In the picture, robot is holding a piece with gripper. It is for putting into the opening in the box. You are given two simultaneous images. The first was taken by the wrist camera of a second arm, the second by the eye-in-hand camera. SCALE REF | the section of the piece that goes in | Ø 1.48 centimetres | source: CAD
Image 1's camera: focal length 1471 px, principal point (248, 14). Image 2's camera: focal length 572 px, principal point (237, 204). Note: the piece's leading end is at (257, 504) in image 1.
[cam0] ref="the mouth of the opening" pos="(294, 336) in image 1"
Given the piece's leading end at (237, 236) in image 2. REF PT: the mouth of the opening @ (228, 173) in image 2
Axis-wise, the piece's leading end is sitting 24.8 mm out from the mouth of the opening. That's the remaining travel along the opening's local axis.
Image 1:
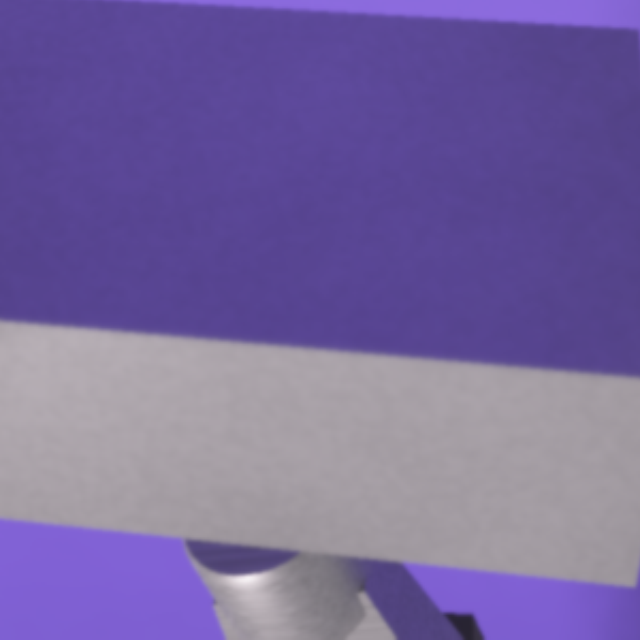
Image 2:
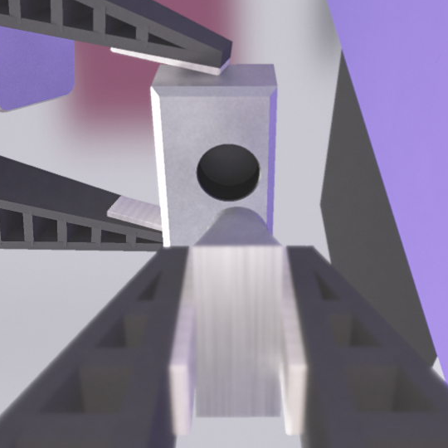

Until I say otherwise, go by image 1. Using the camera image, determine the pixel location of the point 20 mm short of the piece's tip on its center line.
(332, 633)

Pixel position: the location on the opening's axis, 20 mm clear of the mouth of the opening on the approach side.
(298, 499)

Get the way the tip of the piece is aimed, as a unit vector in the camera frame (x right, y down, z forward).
[-0.35, -0.78, -0.52]

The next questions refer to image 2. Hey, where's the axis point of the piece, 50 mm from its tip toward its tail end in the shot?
(237, 319)

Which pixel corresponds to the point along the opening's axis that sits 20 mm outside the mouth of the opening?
(227, 211)

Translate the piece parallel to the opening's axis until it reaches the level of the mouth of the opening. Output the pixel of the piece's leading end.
(237, 186)

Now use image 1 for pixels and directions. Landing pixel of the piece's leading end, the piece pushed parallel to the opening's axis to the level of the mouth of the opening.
(246, 308)

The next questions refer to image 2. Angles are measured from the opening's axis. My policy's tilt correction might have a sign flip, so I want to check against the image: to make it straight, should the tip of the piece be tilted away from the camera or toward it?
The tip should be tilted toward the camera.

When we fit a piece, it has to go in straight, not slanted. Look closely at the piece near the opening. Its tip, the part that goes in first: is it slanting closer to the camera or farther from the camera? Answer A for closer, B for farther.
B

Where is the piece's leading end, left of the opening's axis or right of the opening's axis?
right

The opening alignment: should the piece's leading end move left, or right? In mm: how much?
left, 3 mm

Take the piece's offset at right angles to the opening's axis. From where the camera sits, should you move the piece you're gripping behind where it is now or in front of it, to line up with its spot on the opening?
In front

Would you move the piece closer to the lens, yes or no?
Yes

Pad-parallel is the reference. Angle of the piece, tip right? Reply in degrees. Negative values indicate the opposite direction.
0
